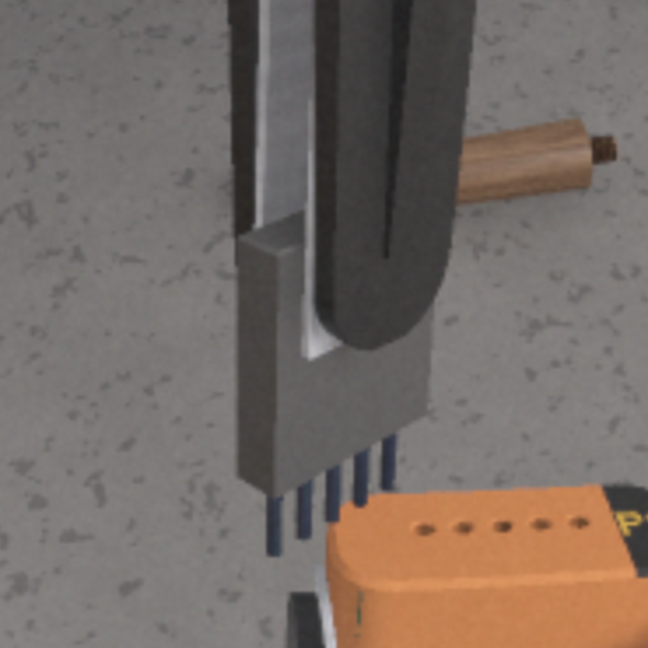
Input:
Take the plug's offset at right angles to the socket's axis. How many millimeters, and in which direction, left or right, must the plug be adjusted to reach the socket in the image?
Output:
14.8 mm, right
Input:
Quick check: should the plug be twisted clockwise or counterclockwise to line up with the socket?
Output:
clockwise
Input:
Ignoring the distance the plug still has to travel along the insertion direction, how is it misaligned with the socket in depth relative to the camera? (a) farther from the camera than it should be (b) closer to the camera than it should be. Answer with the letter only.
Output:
b
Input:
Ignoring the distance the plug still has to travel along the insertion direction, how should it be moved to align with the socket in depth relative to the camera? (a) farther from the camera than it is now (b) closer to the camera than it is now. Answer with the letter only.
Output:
a
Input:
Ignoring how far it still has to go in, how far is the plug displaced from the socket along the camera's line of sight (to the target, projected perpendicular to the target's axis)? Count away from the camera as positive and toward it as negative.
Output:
-3.3 mm
